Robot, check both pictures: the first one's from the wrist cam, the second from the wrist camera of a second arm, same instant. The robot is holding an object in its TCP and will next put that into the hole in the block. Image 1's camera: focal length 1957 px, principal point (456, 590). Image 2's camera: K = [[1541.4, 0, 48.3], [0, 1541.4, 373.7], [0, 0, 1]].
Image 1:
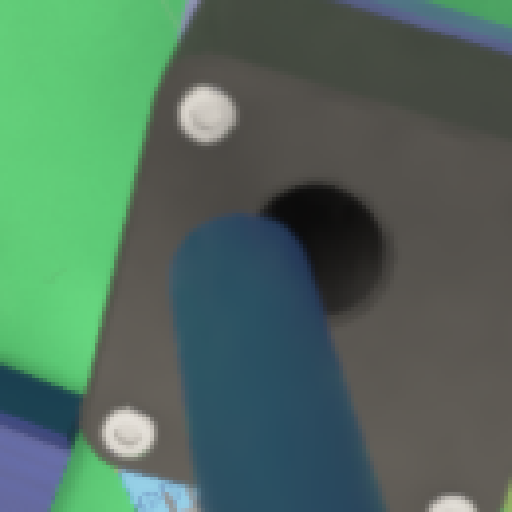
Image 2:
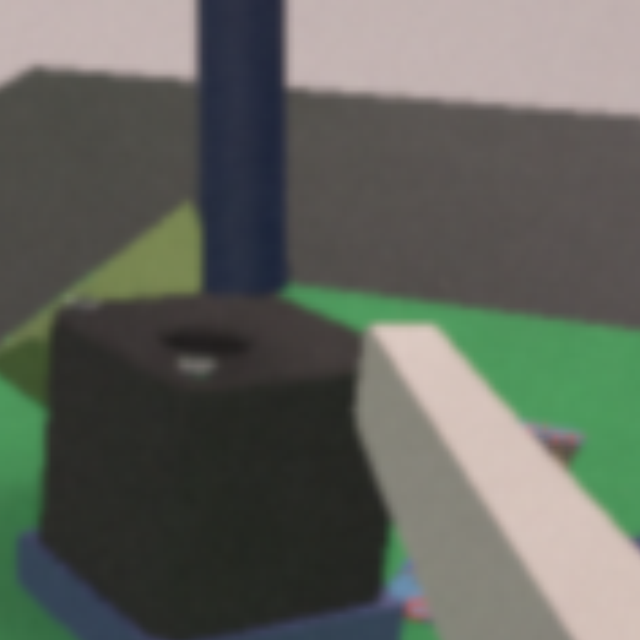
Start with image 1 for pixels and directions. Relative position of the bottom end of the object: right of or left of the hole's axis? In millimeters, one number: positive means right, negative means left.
-7

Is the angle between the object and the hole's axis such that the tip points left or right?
Left
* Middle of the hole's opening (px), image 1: (316, 254)
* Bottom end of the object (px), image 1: (239, 281)
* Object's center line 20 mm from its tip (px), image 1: (256, 358)
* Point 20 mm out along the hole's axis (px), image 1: (306, 321)
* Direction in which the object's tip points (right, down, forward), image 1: [-0.17, -0.47, 0.86]
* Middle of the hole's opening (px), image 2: (207, 339)
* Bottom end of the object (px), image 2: (244, 289)
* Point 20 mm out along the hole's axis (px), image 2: (218, 217)
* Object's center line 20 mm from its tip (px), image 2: (242, 159)
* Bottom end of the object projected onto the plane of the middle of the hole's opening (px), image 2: (238, 351)
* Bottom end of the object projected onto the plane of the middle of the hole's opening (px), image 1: (247, 249)

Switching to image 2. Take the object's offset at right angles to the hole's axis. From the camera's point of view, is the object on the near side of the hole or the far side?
The near side.

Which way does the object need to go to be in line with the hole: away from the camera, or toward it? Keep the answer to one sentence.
It needs to go away from the camera.
